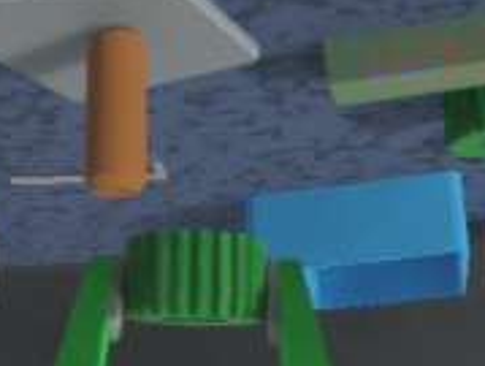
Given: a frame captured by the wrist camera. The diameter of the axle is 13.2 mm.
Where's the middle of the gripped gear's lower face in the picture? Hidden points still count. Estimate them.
[196, 242]
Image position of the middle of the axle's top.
[115, 192]
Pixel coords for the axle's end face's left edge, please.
[93, 192]
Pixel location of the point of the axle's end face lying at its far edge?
[116, 198]
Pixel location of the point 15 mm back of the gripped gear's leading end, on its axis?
[194, 312]
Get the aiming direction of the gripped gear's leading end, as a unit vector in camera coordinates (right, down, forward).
[0.03, -0.92, 0.38]
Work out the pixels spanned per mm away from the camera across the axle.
1.3
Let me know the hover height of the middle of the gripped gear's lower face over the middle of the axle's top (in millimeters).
9.1 mm
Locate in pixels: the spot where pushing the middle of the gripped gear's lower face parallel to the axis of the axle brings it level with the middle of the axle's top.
[195, 202]
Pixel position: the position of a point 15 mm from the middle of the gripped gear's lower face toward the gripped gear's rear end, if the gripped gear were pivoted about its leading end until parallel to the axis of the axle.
[197, 312]
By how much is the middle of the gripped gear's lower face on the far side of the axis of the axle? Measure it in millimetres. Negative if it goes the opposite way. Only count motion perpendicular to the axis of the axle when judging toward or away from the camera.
+8.8
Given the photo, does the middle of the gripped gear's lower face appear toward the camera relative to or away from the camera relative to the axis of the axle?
Away
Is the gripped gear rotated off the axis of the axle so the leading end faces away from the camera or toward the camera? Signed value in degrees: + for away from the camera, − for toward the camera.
-1
